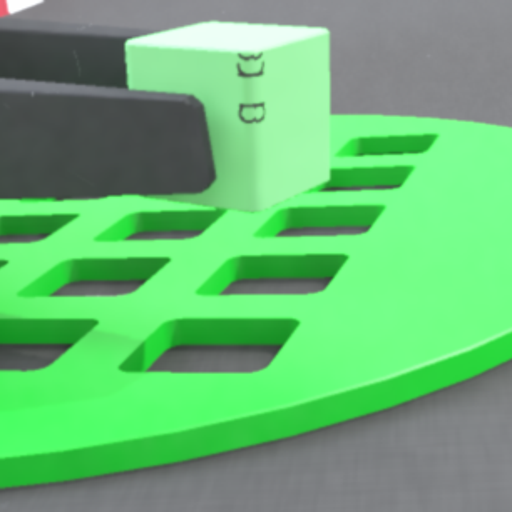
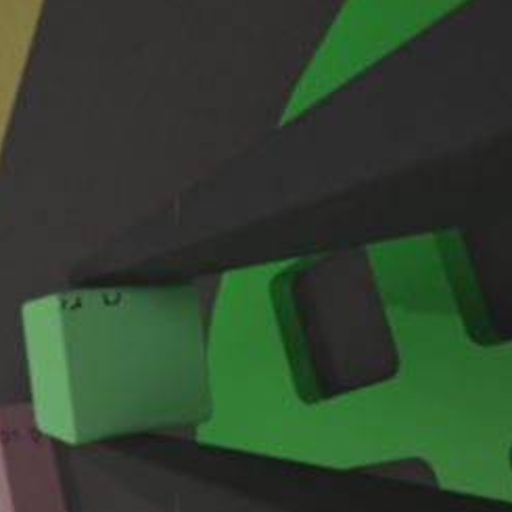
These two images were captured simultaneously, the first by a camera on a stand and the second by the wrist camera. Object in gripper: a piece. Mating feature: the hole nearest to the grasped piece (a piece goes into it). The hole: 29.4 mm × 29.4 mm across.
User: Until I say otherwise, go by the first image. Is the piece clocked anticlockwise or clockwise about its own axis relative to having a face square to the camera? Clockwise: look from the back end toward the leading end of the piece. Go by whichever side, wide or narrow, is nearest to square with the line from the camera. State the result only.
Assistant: Clockwise

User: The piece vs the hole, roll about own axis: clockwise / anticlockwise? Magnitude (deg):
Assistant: Clockwise, 15°

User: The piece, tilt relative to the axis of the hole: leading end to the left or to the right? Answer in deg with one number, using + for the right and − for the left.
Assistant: -4

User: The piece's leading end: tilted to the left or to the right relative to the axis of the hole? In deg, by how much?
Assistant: Left, 4°

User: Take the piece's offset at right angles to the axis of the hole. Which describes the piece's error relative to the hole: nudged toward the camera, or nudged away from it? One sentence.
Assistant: It's nudged toward the camera.

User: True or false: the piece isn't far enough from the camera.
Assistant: True

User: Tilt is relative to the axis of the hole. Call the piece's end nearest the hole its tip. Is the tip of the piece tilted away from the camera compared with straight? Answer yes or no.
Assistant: yes

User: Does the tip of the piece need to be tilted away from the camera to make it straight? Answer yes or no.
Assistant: no

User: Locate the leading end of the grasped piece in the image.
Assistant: [234, 188]

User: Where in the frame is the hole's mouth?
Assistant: [211, 344]

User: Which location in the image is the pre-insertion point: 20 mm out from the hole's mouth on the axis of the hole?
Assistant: [198, 243]

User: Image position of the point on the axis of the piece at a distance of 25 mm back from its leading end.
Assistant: [229, 45]

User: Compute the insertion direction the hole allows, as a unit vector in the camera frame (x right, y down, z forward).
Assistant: [0.10, 0.91, 0.40]

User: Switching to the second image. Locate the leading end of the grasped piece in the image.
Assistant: [174, 350]

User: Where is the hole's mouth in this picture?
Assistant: [326, 322]

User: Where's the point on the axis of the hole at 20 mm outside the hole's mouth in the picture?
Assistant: [240, 331]

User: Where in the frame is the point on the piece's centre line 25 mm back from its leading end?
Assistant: [53, 367]

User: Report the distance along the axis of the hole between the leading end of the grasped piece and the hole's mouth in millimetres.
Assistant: 30.1 mm

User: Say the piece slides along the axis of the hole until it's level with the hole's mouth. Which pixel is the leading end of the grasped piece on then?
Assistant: [301, 335]

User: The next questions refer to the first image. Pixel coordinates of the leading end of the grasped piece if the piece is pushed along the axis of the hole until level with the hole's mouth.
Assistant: [252, 343]
